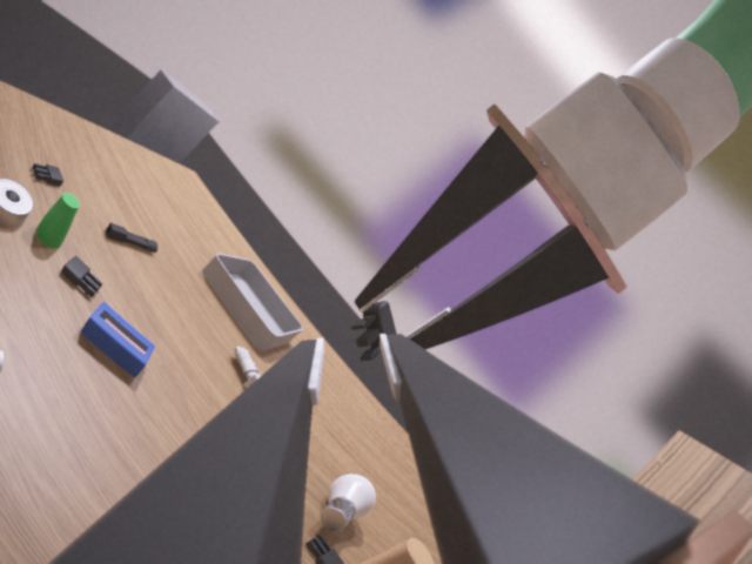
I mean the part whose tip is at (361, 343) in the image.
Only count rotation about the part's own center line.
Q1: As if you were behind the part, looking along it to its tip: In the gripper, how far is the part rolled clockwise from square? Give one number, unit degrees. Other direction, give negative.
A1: -24
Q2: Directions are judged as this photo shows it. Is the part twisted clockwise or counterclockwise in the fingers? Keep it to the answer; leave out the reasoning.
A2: Clockwise
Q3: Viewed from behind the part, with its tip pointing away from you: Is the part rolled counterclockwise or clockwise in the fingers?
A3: Counterclockwise
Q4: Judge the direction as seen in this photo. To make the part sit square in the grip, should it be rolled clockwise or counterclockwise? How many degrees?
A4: Counterclockwise, 24°
